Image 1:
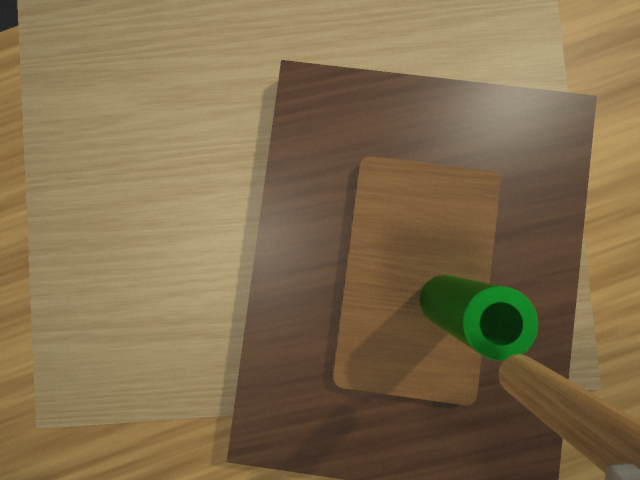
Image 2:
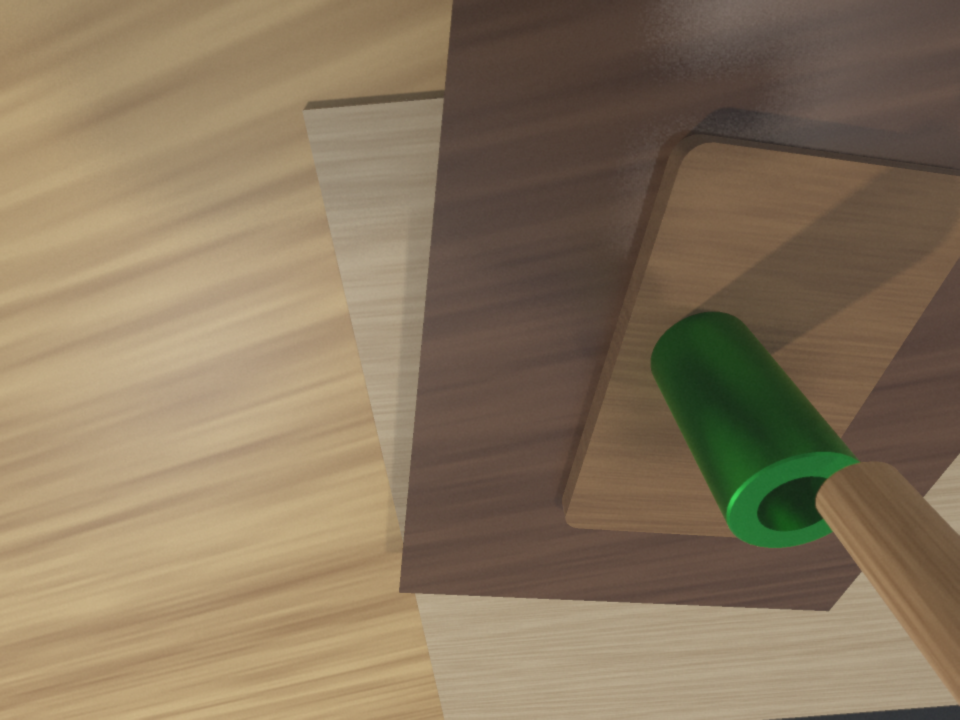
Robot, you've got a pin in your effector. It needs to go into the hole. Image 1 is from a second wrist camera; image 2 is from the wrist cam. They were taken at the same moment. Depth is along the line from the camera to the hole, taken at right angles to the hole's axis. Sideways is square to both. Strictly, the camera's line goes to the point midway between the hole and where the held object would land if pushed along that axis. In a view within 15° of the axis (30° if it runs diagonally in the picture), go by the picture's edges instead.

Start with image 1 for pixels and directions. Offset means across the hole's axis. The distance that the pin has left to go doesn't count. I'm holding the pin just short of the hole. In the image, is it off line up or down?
down
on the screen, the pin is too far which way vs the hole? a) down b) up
a
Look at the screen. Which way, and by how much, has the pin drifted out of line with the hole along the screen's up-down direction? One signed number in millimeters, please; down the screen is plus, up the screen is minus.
+11.0 mm
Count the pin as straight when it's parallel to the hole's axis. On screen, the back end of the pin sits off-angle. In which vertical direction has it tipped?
Down
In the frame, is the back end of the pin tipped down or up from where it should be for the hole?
down
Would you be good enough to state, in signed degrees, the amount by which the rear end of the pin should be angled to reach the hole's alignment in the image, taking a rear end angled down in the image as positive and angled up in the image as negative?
-2°
